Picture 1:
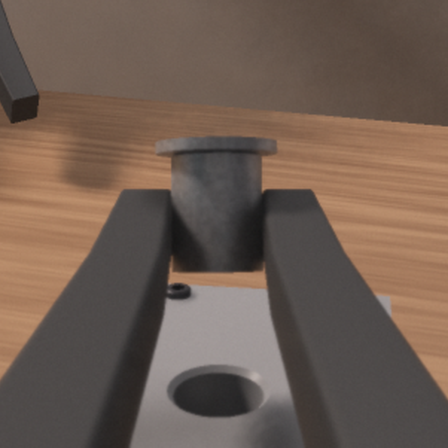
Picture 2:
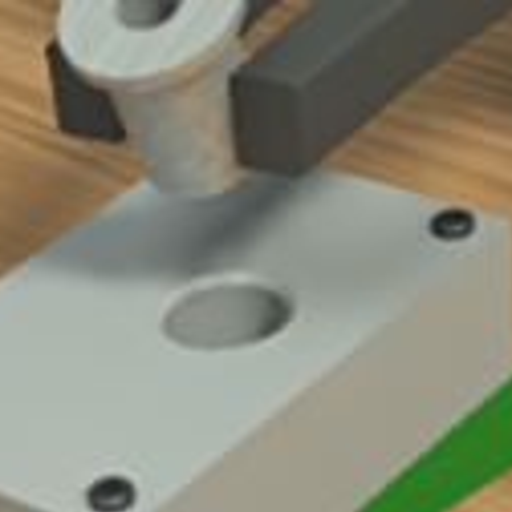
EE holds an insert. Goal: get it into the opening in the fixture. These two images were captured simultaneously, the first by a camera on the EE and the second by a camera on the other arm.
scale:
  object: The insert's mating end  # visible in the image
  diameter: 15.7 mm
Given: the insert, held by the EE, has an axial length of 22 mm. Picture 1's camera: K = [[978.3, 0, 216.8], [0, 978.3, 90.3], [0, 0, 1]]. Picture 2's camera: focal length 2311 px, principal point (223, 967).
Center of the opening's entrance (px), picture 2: (225, 310)
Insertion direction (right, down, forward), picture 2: [0.11, 0.68, 0.72]
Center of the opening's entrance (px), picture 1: (218, 389)
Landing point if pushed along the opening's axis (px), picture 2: (225, 310)
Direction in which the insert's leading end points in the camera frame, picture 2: [0.27, 0.40, 0.88]
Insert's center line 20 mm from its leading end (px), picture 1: (216, 154)
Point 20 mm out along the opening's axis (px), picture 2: (206, 161)
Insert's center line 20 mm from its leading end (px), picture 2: (154, 17)
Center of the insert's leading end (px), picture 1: (217, 271)
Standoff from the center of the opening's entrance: 22.1 mm
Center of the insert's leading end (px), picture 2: (205, 145)
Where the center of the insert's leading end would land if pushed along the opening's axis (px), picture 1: (217, 389)
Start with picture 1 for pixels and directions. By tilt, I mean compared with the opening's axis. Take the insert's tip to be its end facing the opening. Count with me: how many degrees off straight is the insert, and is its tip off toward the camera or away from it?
21 degrees, toward the camera.
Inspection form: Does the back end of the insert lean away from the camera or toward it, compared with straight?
The back end leans 21° away from the camera.
